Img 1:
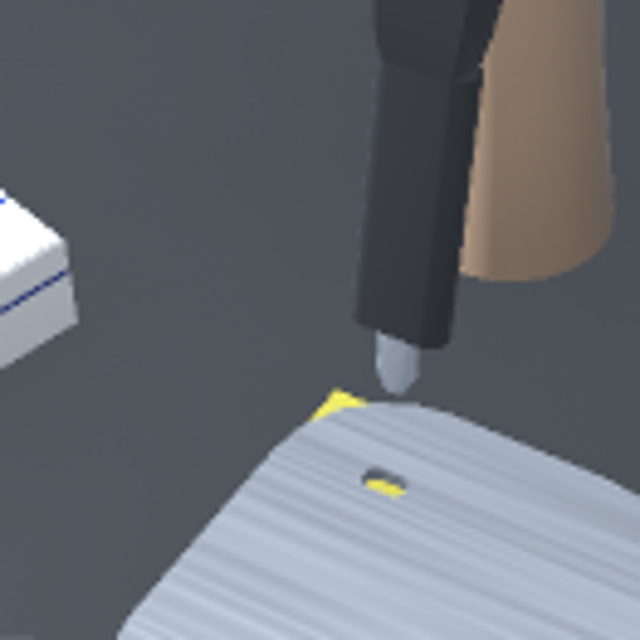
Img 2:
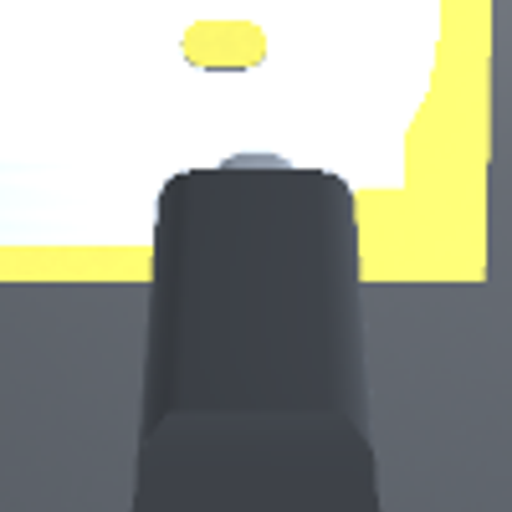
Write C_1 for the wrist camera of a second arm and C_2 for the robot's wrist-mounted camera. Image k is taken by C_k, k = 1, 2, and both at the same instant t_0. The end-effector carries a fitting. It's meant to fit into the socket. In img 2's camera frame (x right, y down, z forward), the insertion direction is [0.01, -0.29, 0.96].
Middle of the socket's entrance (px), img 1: (385, 481)
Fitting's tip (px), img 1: (394, 390)
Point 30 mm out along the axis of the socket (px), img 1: (376, 283)
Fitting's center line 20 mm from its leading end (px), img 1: (411, 233)
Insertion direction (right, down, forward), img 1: [-0.03, 0.70, 0.71]
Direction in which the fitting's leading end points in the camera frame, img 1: [-0.13, 0.83, 0.54]
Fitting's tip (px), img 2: (256, 158)
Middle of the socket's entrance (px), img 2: (224, 45)
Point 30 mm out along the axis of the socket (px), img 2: (212, 103)
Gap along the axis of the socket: 8.2 mm
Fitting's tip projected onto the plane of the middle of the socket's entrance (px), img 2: (257, 140)
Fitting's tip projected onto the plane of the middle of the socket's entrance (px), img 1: (396, 441)

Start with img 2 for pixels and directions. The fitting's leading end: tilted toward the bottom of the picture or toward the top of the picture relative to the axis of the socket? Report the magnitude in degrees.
Up, 14 degrees

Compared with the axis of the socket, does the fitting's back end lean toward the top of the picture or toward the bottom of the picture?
Down

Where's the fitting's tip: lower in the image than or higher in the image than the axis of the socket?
Lower

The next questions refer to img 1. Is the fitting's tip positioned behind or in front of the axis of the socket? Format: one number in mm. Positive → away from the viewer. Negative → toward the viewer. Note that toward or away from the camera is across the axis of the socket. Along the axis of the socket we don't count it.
6.0
